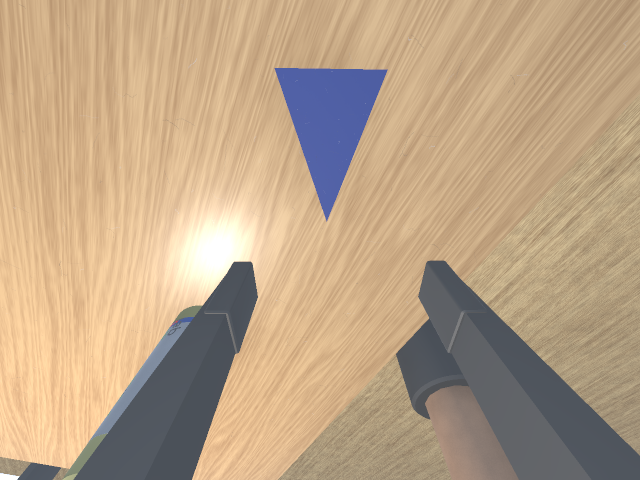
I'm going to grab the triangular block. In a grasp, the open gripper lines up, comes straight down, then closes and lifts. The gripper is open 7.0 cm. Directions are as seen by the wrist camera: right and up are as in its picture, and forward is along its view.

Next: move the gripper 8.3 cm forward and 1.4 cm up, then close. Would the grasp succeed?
No

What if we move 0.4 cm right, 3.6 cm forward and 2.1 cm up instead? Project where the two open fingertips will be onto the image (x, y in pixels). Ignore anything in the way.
(278, 233) and (401, 233)

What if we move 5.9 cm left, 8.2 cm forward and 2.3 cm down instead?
(206, 292) and (298, 291)
